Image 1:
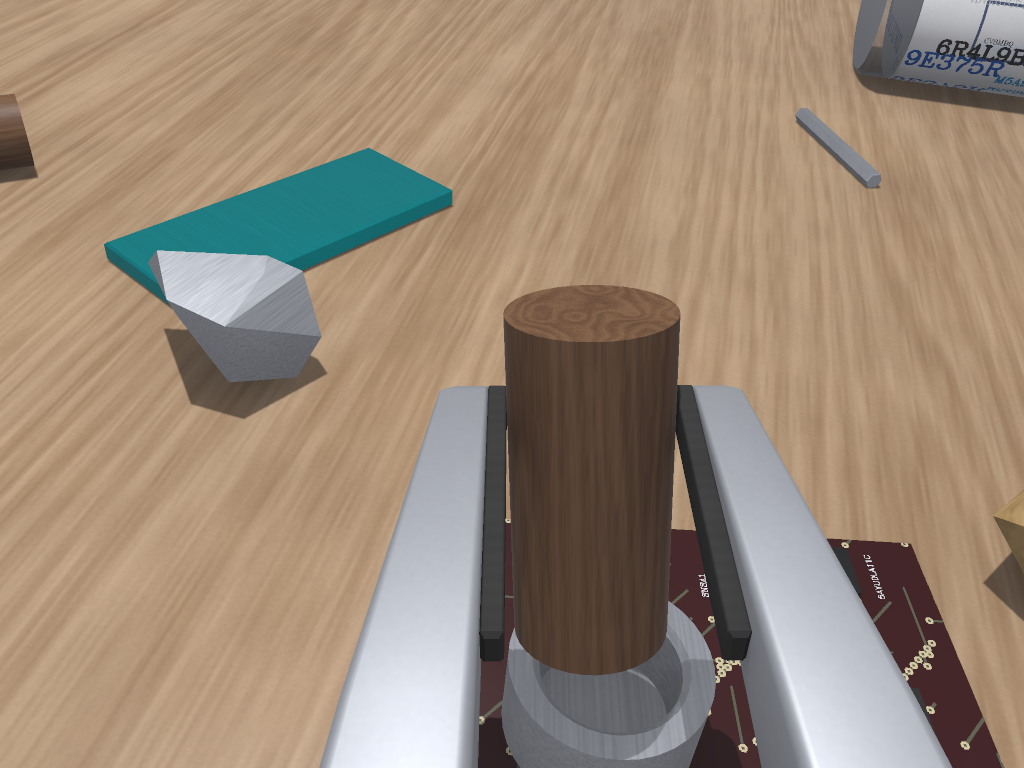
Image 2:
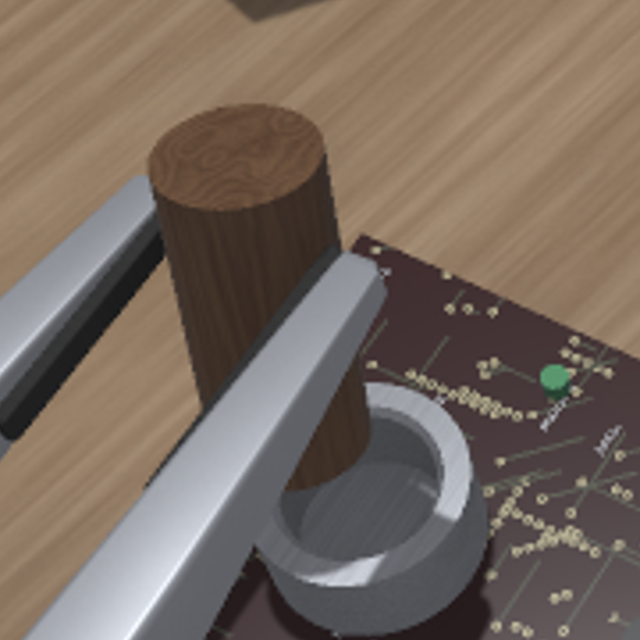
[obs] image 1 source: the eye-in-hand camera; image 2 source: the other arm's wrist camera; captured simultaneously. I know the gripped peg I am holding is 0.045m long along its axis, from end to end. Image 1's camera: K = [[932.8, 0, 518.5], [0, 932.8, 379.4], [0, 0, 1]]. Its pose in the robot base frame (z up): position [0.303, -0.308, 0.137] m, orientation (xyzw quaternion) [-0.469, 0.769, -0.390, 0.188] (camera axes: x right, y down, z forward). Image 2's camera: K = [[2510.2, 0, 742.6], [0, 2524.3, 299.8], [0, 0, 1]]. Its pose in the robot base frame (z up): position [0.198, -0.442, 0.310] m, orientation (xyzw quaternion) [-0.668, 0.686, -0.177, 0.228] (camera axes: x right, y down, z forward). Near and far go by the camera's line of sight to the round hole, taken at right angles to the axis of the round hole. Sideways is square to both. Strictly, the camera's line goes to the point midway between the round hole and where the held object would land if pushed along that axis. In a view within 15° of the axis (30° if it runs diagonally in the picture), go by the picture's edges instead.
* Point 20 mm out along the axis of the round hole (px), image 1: (632, 575)
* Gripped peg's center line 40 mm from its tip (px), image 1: (591, 353)
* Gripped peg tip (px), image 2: (291, 436)

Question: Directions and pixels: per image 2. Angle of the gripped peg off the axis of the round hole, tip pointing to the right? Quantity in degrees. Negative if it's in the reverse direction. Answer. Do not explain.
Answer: -9
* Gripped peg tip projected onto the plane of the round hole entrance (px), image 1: (579, 677)
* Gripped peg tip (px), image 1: (590, 623)
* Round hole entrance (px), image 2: (356, 482)
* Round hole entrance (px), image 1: (611, 661)
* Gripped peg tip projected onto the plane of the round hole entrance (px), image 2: (313, 484)

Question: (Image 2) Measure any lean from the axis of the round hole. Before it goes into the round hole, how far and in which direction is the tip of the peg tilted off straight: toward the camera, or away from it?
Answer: 14° toward the camera

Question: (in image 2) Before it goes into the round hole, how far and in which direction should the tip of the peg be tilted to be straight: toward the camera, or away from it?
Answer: 14° away from the camera
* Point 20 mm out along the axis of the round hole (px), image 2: (324, 405)

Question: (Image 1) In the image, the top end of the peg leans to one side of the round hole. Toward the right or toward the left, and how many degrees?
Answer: Toward the left, 10°

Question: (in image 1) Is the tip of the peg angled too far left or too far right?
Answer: Too far right

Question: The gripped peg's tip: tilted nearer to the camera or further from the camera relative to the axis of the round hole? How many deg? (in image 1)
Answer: Nearer, 14°

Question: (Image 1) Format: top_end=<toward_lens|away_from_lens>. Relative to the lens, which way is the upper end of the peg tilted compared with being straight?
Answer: top_end=away_from_lens
